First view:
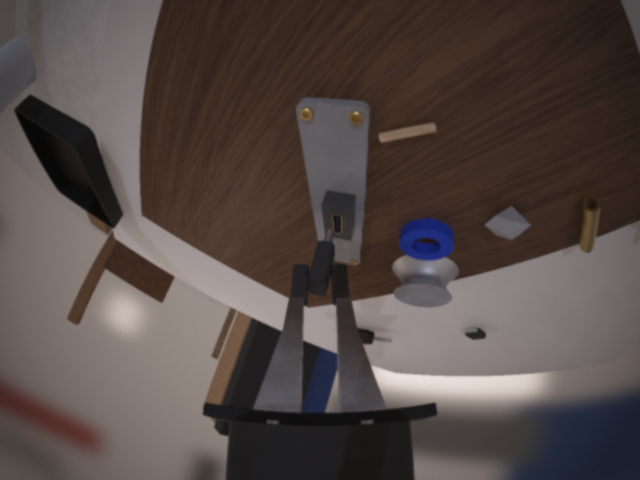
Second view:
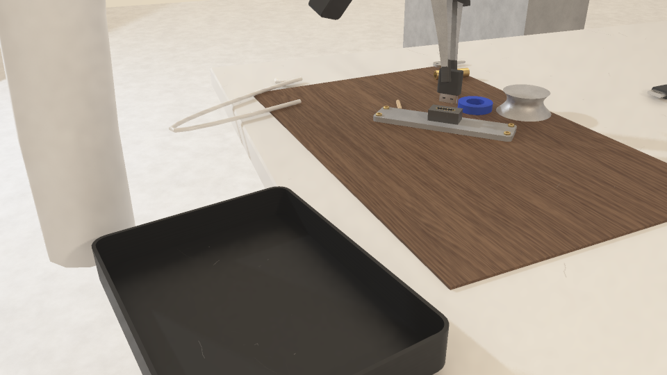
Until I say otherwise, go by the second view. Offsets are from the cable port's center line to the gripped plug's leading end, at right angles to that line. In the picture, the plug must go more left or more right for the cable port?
More left

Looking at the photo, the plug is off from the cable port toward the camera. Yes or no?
Yes

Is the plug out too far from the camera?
No

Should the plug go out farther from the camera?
Yes

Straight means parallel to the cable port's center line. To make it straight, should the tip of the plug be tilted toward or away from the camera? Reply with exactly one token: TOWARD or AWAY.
AWAY
